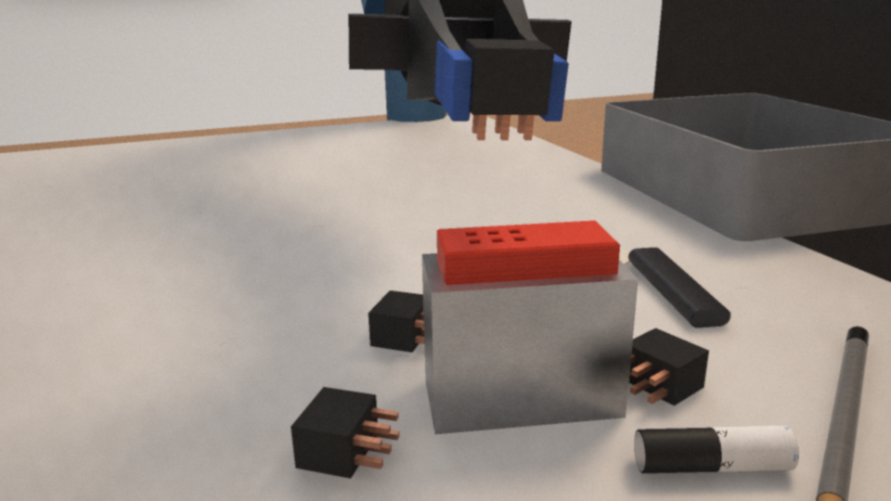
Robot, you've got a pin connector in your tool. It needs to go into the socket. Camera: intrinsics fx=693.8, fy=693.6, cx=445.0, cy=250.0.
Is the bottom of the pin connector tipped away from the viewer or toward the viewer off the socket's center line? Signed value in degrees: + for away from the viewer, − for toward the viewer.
4
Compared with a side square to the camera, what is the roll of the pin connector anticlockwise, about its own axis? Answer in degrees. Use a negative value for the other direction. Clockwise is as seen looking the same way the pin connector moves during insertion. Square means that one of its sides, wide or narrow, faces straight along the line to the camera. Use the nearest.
15
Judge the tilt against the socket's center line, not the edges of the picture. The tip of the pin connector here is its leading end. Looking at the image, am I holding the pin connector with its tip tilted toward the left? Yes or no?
Yes
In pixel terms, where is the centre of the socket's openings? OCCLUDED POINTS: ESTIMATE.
(495, 236)
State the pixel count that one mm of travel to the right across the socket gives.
2.8
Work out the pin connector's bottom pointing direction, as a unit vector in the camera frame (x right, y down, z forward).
[-0.05, 0.90, 0.44]
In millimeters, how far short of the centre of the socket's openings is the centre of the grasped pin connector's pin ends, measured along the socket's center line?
36.0 mm
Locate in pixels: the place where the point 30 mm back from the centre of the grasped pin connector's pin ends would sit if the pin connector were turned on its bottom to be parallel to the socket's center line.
(502, 43)
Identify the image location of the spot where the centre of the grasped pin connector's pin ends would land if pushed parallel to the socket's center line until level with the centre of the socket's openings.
(500, 235)
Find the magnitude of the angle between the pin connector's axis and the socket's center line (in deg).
6°
